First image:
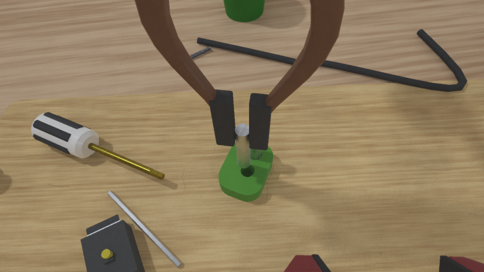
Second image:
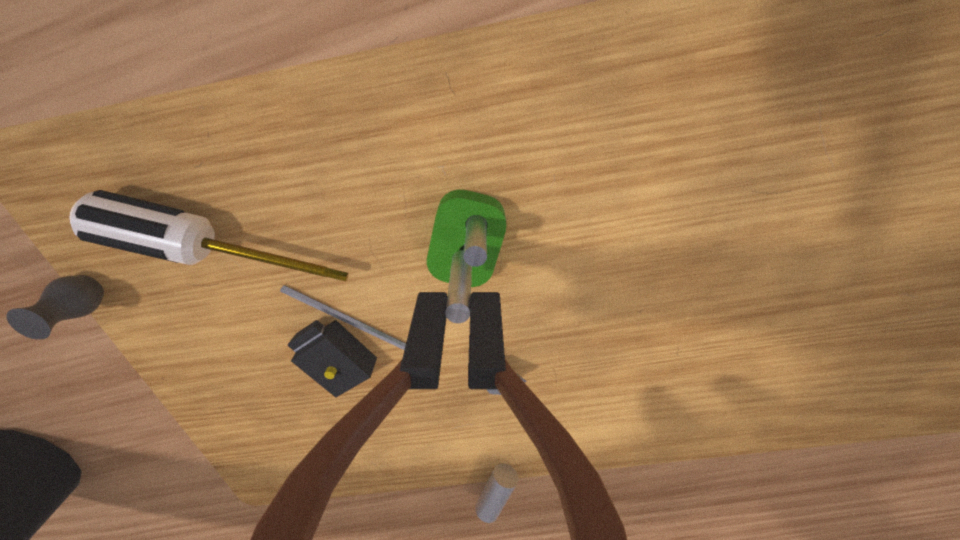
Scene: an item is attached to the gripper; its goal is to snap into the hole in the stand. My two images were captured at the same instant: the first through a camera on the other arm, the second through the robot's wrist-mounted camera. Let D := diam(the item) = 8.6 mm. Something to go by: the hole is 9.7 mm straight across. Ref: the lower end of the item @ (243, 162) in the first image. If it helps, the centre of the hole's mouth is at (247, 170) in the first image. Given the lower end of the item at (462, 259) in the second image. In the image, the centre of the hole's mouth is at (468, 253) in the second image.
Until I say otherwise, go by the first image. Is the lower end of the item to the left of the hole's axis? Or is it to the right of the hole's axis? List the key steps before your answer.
Tip at (243, 162), hole at (247, 170)
Gap along the axis ≈ 8.3 mm
Pushed straight in, it lands at (244, 168)
Its miss has a component of 3.4 px to the left
Scale that way ≈ 1.44 px/mm
Offset = 3.4 / 1.44 = 2.4 mm
Answer: Left
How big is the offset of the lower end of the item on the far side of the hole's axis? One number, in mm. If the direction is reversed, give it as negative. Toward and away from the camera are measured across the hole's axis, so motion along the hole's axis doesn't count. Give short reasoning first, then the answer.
The first image: tip at (243, 162), hole at (247, 170)
The second image: tip at (462, 259), hole at (468, 253)
Let g be the gap along the axis, d the offset away from the first image's camera, and s the offset to the right in the first image
s ≈ -2.3 mm
In the first image it looks 5.4 mm out along the axis: 0.45 g + 0.89 d + 0.01 s = 5.4
In the second image it looks 2.7 mm out along the axis: 0.46 g - 0.86 d - 0.22 s = 2.7
Solving: g = 8.3 mm, d = 1.9 mm
Answer: 1.9
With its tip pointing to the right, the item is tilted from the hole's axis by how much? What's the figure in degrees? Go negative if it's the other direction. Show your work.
Tip at (243, 162)
30 mm back along its center line: (242, 138)
If it were straight, that would be at (242, 138)
The difference has a component of 0.2 px to the right
At about 1.7 px/mm, that's 0.2 / 1.7 = 0.1 mm
Its back end leans asin(0.1 / 30) = 0° that way
Answer: 0
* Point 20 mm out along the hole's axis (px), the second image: (467, 275)
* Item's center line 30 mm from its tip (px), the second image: (459, 298)
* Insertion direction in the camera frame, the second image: [0.01, -0.49, 0.87]
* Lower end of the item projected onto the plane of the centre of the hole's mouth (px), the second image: (462, 250)
